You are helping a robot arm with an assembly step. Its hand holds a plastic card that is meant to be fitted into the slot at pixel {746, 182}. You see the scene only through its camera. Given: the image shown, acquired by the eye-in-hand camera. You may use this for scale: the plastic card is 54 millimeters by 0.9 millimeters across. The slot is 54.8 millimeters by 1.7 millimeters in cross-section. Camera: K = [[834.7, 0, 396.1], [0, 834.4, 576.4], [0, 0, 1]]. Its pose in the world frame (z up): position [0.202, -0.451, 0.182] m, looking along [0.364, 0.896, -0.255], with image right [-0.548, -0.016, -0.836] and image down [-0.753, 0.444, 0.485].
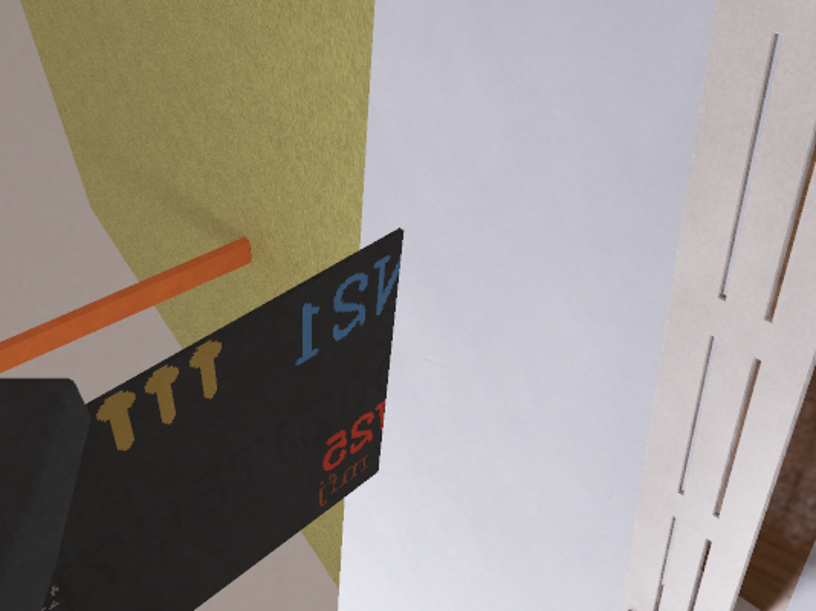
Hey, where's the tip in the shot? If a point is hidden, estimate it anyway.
[388, 367]
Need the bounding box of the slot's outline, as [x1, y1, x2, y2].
[719, 37, 781, 297]
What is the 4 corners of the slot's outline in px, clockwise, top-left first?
[773, 37], [781, 39], [725, 297], [719, 294]
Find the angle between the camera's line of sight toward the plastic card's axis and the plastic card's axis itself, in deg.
54°
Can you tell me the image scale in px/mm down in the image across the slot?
4.9
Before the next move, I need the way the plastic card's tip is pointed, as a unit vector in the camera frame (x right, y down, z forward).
[0.68, -0.57, 0.46]
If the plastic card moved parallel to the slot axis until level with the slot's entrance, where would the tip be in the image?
[727, 166]
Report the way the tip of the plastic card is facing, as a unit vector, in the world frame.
[0.23, 0.15, -0.96]
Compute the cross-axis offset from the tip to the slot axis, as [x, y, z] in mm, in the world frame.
[-5.5, 0.4, -0.5]
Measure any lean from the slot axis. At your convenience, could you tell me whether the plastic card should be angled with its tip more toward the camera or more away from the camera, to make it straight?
Toward
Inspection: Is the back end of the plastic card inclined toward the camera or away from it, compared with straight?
The back end is inclined 11° toward the camera.
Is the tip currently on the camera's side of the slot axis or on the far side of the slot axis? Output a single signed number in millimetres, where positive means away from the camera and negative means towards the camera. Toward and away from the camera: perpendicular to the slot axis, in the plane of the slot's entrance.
2.6
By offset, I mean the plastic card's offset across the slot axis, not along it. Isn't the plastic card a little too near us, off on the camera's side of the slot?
No
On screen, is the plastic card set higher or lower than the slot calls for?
higher
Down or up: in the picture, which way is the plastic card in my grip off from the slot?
up
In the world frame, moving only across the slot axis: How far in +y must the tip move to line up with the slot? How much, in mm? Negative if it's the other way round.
0.4
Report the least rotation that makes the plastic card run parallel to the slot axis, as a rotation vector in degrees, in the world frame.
[-7, 8, -1]
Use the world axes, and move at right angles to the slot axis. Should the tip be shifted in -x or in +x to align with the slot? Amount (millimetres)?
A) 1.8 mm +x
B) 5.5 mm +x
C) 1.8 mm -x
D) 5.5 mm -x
D
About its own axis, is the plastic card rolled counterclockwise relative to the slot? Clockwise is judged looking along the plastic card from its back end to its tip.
no
